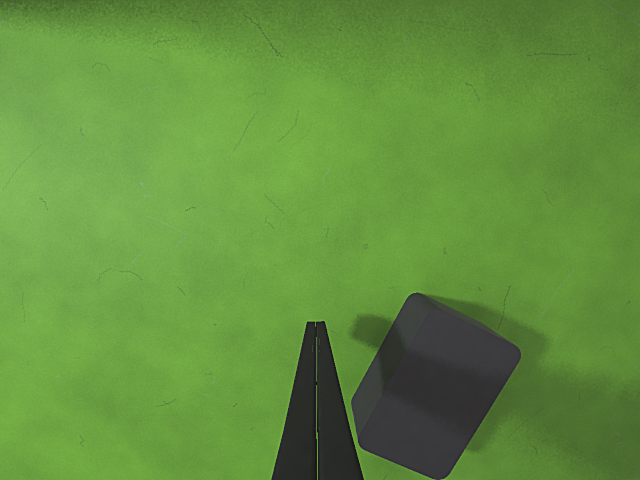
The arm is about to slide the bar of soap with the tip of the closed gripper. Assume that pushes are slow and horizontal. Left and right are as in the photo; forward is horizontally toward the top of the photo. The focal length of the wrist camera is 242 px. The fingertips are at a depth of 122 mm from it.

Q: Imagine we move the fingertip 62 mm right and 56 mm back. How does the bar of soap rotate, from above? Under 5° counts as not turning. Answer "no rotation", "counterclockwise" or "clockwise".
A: counterclockwise

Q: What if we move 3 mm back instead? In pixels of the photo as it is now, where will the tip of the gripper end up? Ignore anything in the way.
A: (316, 336)

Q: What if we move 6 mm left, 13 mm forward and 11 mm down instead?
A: (304, 298)

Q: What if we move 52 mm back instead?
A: (316, 424)

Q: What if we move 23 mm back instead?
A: (316, 373)

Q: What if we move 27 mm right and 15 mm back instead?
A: (369, 358)
